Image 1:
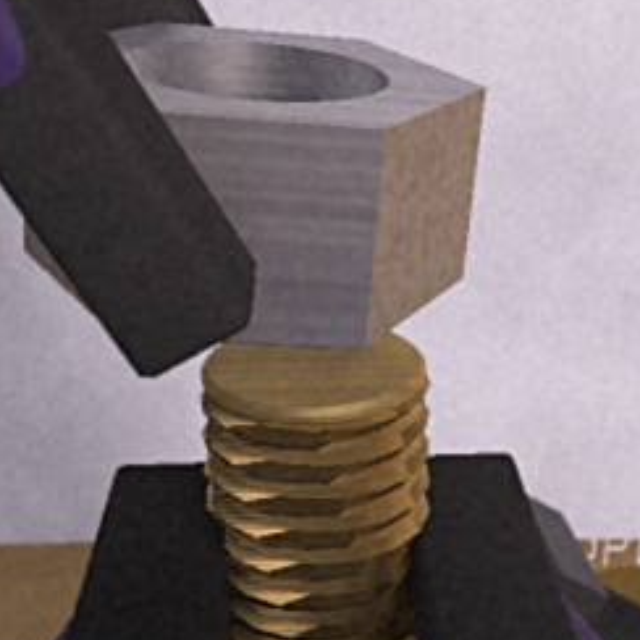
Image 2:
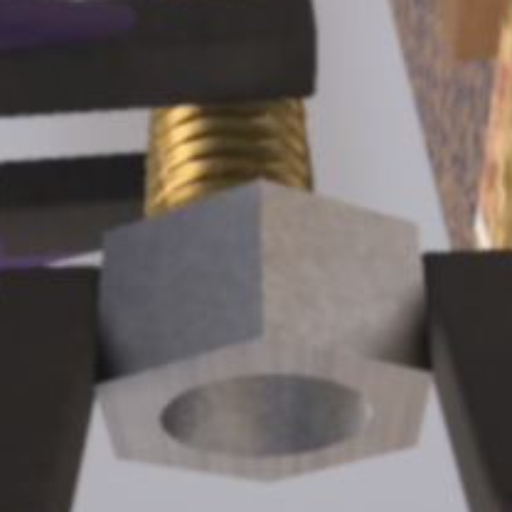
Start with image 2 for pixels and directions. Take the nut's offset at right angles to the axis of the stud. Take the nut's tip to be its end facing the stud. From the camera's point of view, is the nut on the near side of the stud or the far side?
The near side.
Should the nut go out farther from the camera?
Yes
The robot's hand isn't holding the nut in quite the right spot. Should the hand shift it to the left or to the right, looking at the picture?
It should shift it to the left.
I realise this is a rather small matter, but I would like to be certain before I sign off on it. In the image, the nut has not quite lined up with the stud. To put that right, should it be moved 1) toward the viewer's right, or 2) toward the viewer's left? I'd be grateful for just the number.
2
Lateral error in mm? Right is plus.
3.0 mm
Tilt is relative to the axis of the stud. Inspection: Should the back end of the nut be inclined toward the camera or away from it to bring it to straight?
The back end should be inclined 5° toward the camera.
